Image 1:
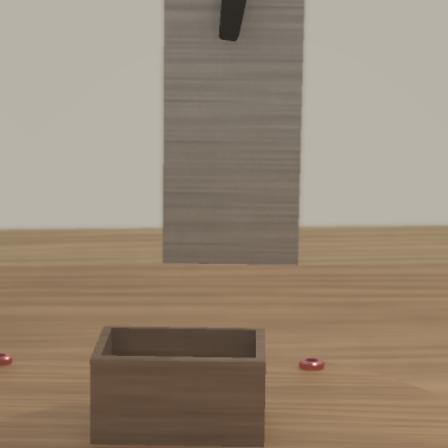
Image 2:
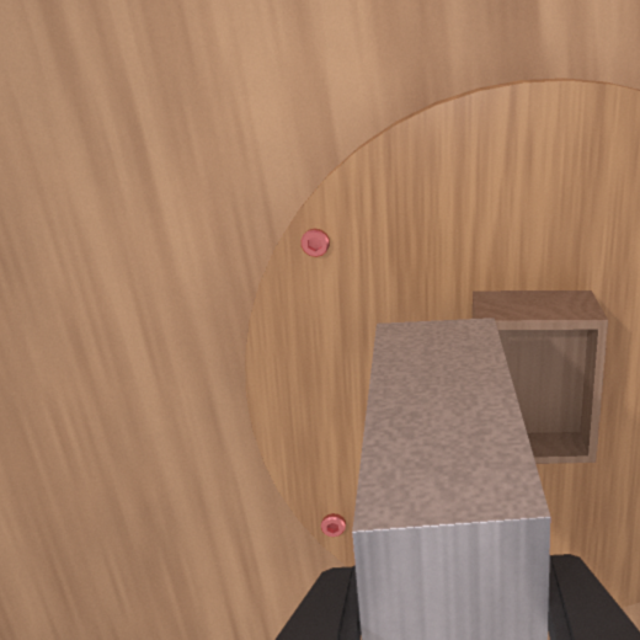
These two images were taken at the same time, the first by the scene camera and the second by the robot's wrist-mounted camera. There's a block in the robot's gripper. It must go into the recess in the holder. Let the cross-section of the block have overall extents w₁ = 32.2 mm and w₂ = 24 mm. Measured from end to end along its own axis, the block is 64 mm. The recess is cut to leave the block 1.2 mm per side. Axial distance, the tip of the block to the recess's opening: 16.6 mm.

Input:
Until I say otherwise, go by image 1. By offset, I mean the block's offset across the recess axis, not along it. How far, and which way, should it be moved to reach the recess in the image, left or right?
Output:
11 mm left
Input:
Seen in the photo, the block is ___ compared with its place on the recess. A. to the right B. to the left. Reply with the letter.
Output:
A
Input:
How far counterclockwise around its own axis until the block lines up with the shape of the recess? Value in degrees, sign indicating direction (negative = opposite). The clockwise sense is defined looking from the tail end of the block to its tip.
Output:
-2
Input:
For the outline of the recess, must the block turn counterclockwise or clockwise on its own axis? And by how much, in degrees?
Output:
clockwise, 2 degrees
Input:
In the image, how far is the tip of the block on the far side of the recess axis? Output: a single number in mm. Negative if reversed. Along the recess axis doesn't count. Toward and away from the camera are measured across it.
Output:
+24
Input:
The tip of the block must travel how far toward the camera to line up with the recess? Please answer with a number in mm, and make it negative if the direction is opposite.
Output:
+24
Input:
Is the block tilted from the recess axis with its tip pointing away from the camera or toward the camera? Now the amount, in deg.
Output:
away, 2 degrees
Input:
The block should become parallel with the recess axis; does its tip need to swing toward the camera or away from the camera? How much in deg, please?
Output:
toward, 2 degrees
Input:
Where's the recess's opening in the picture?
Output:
(181, 342)
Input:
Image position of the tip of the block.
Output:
(229, 252)
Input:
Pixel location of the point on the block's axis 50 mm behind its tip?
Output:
(232, 47)
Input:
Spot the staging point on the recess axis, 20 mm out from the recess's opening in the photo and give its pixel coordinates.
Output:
(181, 257)
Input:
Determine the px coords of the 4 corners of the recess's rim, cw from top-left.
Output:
(111, 327), (255, 329), (255, 357), (100, 355)
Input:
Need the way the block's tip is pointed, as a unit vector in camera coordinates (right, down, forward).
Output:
[-0.02, 0.97, 0.24]
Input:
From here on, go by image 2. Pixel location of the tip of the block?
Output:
(438, 390)
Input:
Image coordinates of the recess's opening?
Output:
(539, 395)
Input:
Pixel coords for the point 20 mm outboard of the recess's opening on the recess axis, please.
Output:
(551, 440)
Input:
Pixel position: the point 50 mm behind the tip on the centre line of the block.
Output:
(450, 551)
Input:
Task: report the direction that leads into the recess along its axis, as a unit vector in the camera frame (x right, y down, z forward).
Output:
[-0.07, -0.34, 0.94]
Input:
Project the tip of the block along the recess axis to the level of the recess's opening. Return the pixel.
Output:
(438, 356)
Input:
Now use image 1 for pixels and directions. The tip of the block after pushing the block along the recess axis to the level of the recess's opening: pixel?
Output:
(228, 319)
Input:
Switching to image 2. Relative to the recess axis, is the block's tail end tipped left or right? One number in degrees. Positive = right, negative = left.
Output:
+2
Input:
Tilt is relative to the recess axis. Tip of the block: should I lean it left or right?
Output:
Right.
